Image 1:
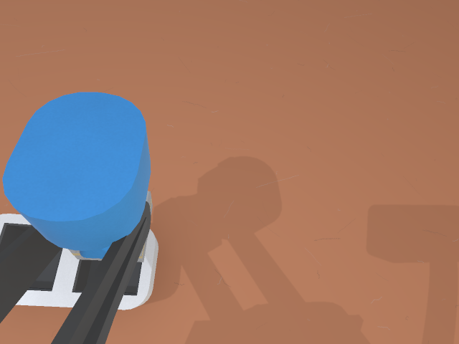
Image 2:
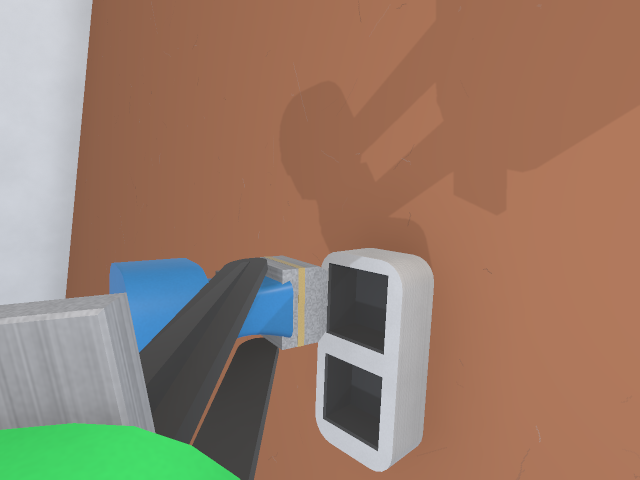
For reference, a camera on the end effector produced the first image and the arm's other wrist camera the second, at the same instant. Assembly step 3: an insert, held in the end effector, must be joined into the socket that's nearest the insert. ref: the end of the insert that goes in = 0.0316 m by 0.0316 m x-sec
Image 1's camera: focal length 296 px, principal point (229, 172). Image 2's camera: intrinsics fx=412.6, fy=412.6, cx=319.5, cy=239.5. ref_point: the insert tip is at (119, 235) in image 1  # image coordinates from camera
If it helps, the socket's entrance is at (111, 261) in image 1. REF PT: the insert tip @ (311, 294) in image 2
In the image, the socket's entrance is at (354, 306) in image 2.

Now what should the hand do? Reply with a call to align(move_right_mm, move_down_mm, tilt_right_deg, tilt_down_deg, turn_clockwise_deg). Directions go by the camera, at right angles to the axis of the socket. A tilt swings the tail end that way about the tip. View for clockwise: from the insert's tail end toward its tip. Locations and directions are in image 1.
align(-5.9, 12.5, 0, 12, 1)
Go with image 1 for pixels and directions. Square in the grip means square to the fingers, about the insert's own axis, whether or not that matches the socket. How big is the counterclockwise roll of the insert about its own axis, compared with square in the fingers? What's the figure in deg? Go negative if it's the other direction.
0
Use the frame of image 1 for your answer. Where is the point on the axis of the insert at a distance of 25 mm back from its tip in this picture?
(111, 215)
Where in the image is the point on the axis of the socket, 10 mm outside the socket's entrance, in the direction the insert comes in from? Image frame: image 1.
(107, 259)
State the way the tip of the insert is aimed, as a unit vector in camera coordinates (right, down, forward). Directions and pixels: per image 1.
[-0.15, 0.54, 0.83]
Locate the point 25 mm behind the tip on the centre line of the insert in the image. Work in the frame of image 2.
(259, 301)
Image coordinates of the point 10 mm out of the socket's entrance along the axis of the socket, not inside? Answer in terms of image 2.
(339, 310)
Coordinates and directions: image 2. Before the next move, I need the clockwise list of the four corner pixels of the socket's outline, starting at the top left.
(330, 265), (386, 277), (382, 351), (327, 331)
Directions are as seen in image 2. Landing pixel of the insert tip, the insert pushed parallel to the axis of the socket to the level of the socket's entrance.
(334, 289)
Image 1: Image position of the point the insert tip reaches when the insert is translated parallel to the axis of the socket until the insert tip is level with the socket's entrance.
(124, 239)
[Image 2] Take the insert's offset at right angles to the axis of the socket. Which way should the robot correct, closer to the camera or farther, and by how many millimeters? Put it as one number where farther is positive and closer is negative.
-9.9 mm
